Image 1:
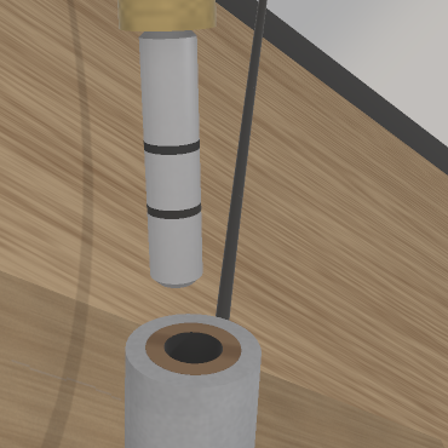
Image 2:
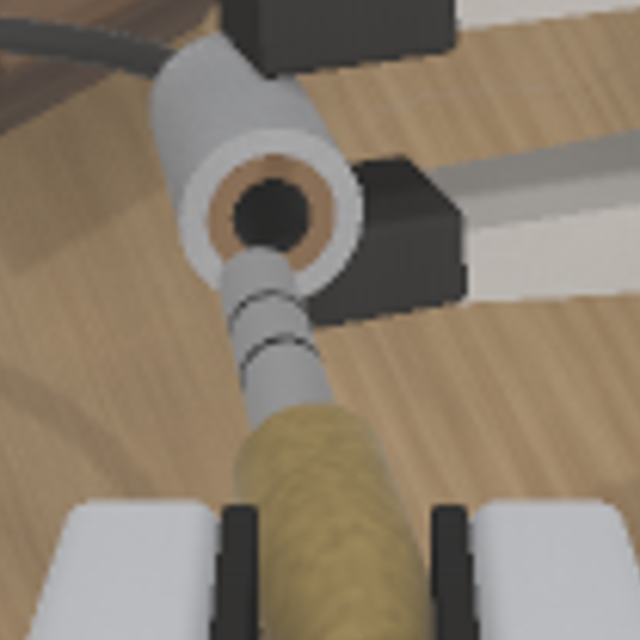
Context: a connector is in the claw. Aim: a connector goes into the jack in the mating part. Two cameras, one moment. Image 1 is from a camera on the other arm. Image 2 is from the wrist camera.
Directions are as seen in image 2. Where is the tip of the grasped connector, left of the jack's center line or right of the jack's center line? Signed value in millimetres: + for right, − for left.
-3.3
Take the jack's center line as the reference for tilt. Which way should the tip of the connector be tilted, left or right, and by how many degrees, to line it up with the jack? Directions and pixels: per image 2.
Left, 1.9 degrees
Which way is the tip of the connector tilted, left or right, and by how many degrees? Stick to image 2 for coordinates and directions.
Right, 1.9 degrees
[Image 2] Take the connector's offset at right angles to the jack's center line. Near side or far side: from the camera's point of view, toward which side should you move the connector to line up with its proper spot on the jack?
Near side
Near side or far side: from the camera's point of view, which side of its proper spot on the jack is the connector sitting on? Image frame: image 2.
Far side
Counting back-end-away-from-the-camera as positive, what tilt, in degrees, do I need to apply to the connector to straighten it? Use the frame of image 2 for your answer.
-3.1 degrees
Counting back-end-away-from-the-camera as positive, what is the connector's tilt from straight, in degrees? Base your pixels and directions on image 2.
3.1 degrees
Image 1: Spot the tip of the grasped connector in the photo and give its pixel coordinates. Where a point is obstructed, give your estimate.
[176, 280]
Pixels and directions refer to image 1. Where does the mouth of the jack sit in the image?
[193, 347]
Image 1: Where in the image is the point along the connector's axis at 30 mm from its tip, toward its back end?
[167, 27]
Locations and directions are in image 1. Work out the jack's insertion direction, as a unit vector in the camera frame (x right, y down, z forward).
[-0.03, 0.96, 0.29]
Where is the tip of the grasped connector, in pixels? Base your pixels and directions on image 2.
[254, 277]
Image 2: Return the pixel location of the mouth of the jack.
[272, 217]
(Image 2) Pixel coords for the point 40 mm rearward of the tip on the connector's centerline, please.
[334, 561]
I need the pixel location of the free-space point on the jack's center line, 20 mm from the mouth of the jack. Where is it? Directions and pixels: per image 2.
[309, 307]
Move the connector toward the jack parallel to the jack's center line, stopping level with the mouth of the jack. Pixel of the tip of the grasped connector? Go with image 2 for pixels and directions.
[242, 245]
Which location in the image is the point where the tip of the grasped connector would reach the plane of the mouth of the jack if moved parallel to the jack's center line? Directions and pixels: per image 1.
[175, 334]
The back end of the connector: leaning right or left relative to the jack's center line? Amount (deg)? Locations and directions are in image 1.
Left, 3.5°
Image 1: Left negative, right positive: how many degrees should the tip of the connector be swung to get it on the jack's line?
-3.5°
